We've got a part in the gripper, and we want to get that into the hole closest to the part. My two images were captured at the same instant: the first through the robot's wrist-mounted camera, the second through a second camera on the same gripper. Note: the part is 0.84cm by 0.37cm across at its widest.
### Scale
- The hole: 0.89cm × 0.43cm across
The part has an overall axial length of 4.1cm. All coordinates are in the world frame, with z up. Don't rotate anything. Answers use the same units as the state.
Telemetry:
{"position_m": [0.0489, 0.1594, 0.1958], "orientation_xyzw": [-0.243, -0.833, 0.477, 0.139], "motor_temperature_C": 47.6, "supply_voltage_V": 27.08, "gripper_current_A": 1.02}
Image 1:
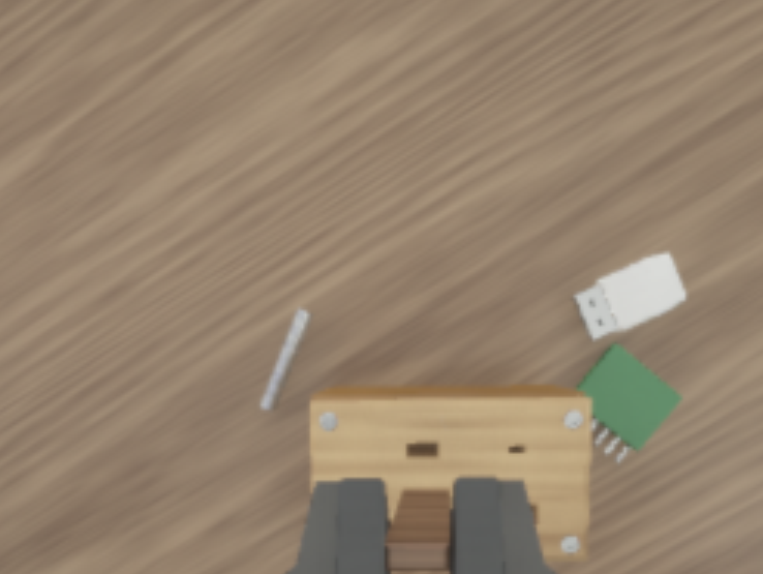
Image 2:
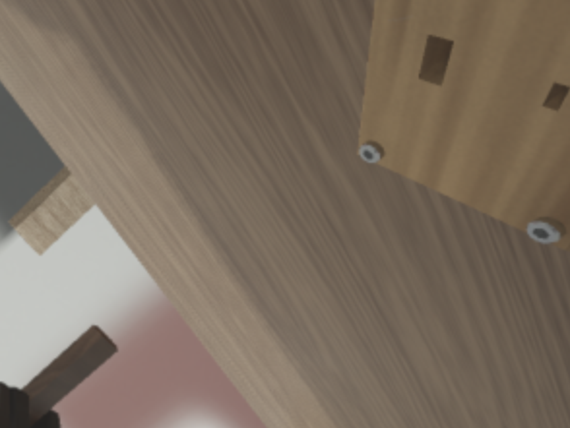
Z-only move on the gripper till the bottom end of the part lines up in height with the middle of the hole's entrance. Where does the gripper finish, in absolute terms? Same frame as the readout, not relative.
[0.0489, 0.1594, 0.1248]
